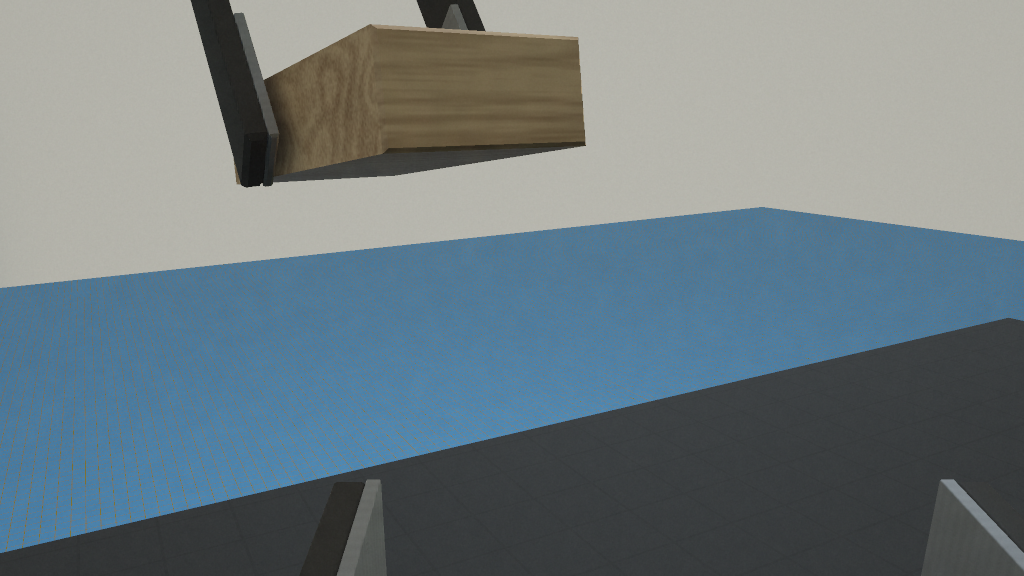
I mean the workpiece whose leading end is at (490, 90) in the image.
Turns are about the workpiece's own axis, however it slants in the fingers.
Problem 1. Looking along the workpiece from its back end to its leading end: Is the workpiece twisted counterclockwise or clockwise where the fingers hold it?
counterclockwise
